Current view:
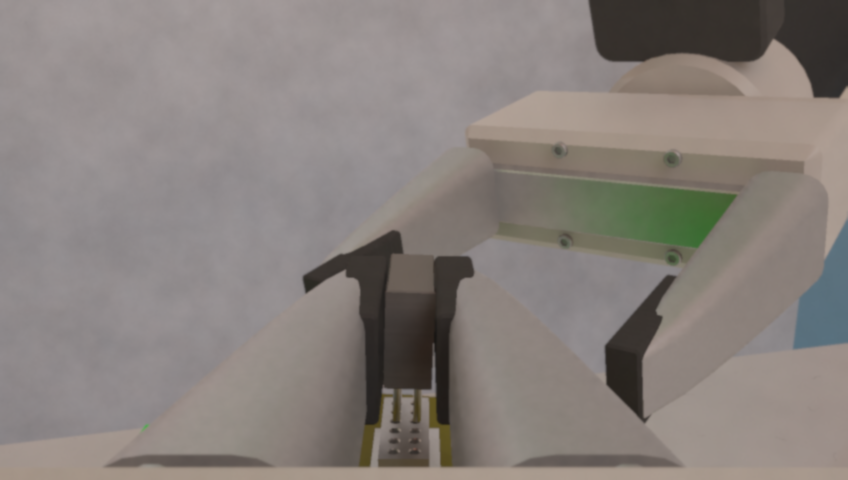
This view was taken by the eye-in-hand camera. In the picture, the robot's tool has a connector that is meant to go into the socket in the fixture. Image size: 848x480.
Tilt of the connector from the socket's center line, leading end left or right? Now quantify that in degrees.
2.0° left
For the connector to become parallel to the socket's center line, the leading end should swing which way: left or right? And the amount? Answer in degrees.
2.0° right
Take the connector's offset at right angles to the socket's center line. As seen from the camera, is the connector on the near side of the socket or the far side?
far
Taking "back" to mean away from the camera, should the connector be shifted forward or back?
forward
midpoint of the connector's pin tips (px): (407, 396)
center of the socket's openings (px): (405, 425)
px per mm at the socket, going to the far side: 2.7
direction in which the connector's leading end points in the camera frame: [-0.04, 0.97, 0.25]
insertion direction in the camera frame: [0.00, 0.97, 0.25]
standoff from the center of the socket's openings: 3 mm
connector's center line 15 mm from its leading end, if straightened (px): (407, 318)
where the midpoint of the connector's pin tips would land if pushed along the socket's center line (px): (407, 413)
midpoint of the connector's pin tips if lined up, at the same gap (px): (405, 409)
